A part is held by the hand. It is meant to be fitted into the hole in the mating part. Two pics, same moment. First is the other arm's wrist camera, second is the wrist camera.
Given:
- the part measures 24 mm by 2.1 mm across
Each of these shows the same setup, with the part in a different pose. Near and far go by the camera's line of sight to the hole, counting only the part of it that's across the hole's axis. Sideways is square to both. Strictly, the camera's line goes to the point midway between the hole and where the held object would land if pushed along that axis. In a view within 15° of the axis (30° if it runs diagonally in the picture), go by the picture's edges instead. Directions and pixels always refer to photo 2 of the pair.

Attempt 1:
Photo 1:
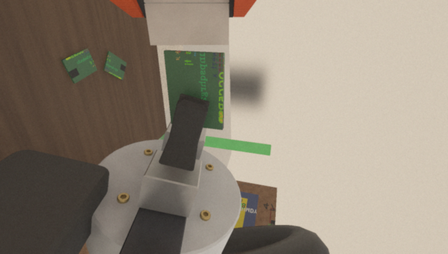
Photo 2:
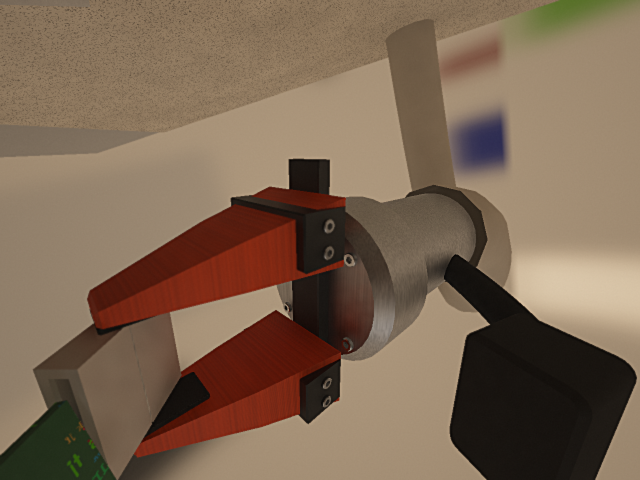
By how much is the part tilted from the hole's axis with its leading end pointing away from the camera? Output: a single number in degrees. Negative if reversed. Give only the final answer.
+2
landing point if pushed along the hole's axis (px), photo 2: [102, 437]

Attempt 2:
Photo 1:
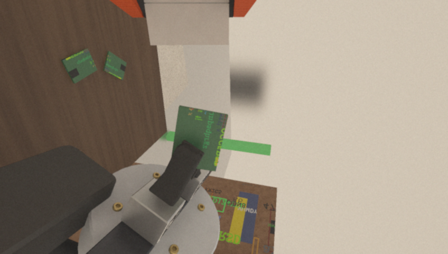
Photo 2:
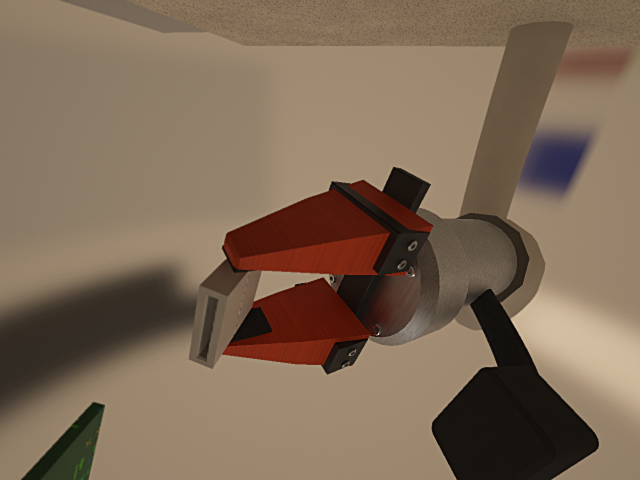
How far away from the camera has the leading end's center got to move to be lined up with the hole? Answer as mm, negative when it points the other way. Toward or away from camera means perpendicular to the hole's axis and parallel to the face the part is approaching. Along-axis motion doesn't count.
-4.8
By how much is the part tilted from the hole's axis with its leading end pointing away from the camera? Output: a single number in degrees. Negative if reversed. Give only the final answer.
+14
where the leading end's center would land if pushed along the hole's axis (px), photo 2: [189, 332]

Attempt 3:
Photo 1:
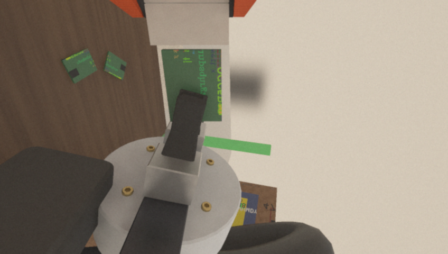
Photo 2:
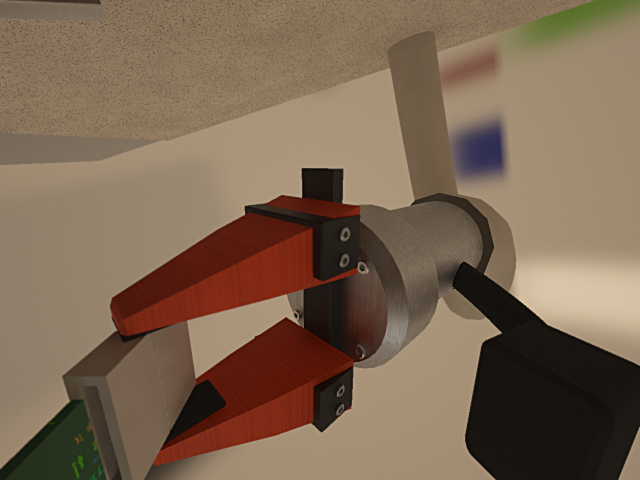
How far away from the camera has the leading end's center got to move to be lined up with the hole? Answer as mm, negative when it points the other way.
0.0
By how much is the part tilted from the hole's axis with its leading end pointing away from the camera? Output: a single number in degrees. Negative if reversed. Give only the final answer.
0
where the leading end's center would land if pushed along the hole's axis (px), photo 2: [101, 439]

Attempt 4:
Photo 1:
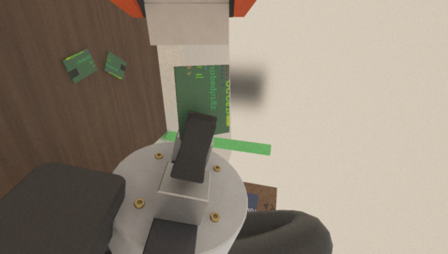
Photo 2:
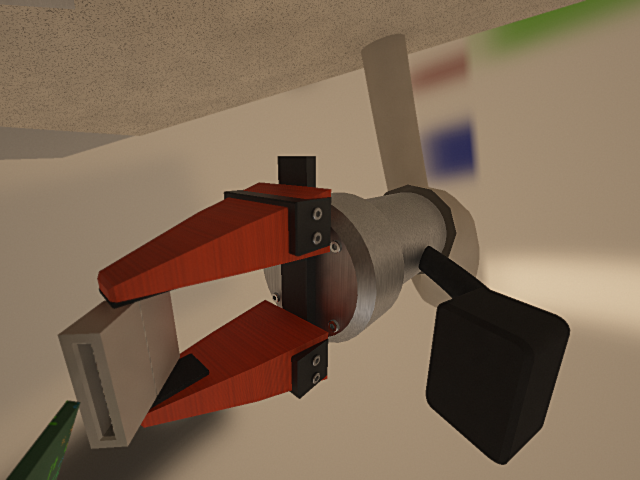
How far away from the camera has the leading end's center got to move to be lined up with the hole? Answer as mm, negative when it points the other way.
-4.0
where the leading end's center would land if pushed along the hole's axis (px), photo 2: [92, 410]

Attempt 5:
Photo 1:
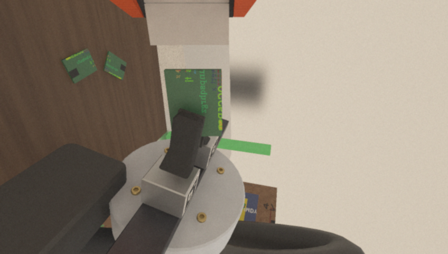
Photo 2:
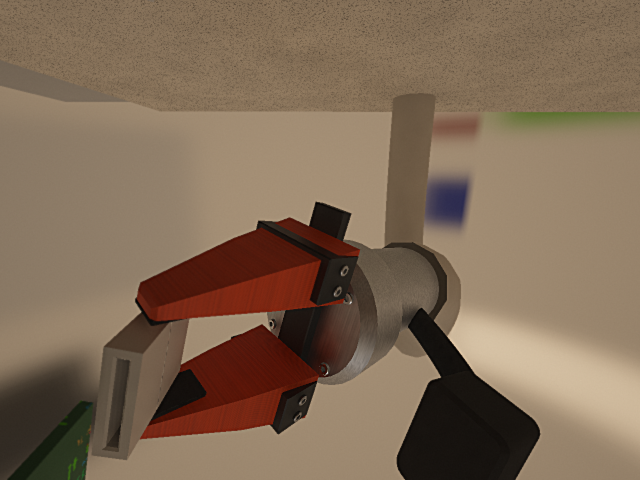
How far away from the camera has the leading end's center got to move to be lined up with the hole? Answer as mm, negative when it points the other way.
0.0
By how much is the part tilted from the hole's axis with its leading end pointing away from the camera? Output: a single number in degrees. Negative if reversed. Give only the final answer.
0
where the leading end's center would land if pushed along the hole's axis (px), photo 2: [116, 407]

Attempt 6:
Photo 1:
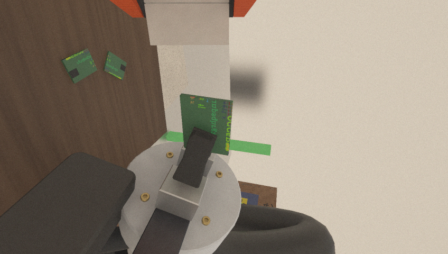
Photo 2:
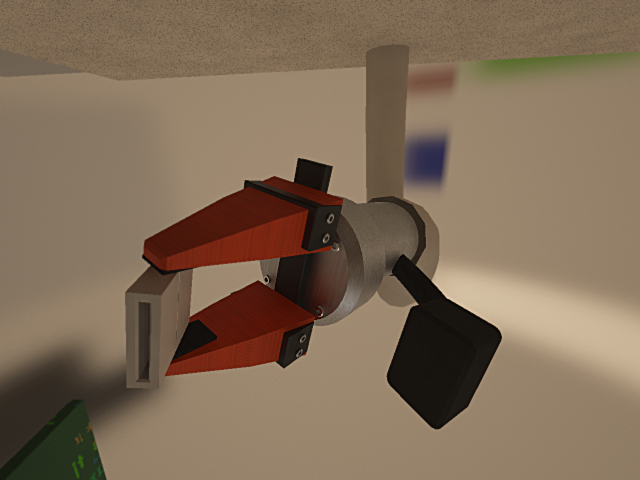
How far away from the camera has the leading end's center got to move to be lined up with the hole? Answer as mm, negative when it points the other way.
-4.5
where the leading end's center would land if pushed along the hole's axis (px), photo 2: [145, 360]
